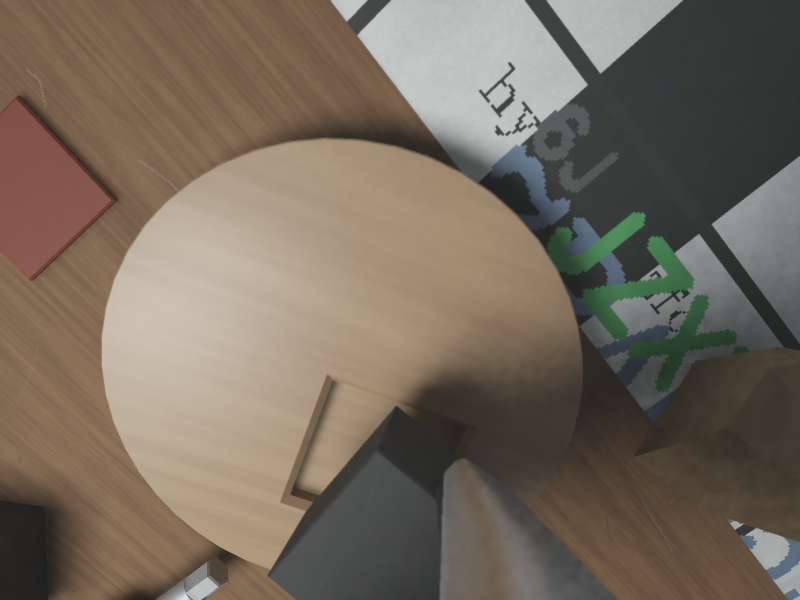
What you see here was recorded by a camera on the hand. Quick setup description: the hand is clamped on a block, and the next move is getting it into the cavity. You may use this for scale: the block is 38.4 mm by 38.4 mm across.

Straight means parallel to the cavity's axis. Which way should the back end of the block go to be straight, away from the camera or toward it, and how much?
Away from the camera, 8.9 degrees.
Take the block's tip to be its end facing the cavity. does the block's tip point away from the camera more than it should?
yes
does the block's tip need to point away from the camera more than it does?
no
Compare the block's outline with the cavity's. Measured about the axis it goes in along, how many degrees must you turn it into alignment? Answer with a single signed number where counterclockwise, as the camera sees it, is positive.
+17.4 degrees
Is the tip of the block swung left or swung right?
It's swung right.
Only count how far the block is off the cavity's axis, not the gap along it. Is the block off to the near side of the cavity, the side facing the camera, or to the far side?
far
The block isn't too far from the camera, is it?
Yes, it is.
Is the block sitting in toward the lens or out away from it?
out
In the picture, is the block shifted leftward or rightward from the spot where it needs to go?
It's shifted rightward.
